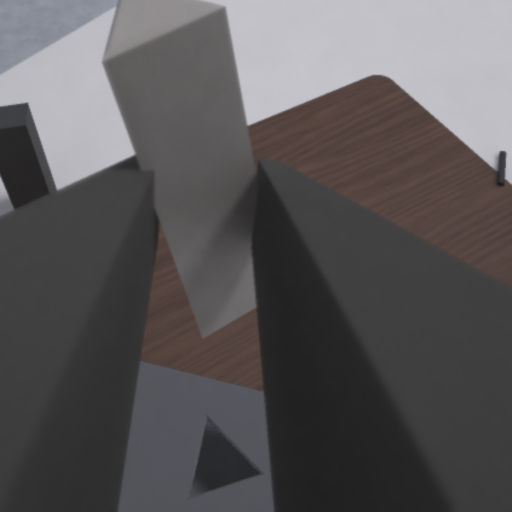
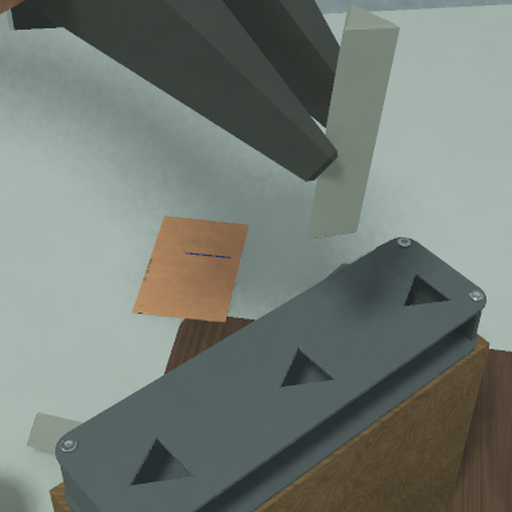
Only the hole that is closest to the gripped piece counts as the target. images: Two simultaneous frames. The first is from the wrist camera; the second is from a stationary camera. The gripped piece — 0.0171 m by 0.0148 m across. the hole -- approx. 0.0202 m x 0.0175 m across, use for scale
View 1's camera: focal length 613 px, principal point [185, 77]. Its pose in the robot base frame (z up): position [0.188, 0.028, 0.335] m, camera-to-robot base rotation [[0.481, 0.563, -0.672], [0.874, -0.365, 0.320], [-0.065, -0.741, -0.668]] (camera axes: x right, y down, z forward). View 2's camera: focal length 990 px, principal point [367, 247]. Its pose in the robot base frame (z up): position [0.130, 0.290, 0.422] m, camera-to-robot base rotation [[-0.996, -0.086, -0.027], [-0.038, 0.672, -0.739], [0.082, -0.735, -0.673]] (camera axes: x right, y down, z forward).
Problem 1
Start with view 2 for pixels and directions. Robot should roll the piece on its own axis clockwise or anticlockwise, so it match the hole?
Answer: clockwise
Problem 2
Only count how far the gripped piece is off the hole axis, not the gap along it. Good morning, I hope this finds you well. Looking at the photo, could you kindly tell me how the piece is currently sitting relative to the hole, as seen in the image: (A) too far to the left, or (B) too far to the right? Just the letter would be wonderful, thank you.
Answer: B
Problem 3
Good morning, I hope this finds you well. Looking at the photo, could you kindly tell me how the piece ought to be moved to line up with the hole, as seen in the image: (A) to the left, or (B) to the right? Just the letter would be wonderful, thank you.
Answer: A
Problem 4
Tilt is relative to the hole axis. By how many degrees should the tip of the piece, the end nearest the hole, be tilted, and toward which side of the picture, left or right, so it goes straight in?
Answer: 5° to the right
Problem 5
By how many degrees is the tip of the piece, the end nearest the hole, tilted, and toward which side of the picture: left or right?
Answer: 5° to the left
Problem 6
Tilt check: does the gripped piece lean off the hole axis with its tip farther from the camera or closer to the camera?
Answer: closer
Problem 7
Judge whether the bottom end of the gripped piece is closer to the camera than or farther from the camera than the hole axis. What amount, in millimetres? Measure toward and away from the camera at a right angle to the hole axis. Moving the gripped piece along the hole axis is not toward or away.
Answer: closer, 7.5 mm
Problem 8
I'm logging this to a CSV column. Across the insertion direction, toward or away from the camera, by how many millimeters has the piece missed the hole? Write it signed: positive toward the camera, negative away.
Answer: 7.5
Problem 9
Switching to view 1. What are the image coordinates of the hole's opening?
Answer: [218, 461]
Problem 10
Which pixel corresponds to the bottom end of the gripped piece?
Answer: [229, 298]
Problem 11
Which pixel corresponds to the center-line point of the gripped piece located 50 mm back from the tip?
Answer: [180, 124]
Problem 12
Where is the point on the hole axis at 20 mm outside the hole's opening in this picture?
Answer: [216, 436]
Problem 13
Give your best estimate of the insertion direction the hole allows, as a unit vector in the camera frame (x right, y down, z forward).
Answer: [0.07, 0.74, 0.67]
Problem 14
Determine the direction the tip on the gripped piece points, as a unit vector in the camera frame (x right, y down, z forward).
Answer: [0.19, 0.75, 0.63]
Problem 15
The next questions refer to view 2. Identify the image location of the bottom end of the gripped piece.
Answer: [325, 228]
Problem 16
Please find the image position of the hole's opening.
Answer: [304, 370]
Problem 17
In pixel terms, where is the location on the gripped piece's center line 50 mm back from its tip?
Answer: [351, 86]
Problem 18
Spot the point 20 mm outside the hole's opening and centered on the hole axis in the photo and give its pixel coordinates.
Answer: [307, 333]
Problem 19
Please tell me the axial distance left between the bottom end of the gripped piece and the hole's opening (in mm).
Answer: 76.5 mm
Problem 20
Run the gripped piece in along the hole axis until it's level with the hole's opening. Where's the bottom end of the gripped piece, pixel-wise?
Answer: [313, 386]
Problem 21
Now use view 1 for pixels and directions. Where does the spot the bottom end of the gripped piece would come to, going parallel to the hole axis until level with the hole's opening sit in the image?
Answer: [234, 433]
